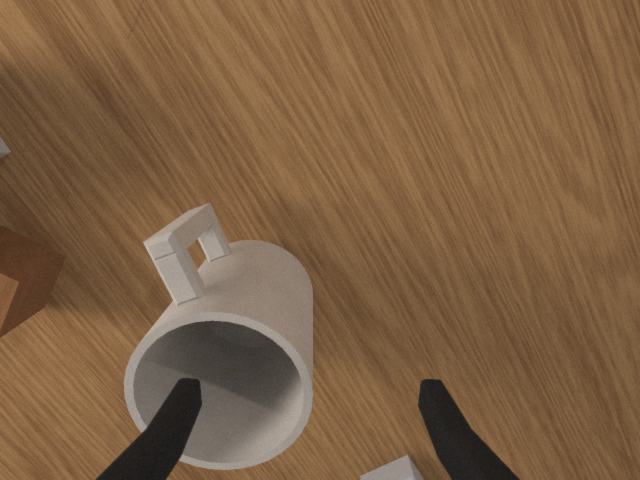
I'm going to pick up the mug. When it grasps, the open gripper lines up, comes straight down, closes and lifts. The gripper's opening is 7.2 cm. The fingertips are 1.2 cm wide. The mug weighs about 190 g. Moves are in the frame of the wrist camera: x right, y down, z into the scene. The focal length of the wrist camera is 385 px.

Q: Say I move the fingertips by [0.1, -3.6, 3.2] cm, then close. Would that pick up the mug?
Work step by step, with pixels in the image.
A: Open fingertips: [226, 273] and [400, 275]
Their height above the table: 6.4 cm
Way in: a finger hits the mug at [210, 311].
Answer: No.

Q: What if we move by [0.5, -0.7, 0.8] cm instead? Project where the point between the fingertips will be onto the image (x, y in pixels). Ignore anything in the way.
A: [324, 365]

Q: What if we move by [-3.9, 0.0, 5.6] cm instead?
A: [230, 346]

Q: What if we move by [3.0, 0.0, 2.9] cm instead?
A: [385, 365]

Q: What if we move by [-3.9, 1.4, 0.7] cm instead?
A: [198, 425]

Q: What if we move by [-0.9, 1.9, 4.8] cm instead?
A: [293, 394]

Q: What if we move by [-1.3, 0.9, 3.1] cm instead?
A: [280, 384]

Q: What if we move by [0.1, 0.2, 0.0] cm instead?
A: [313, 401]
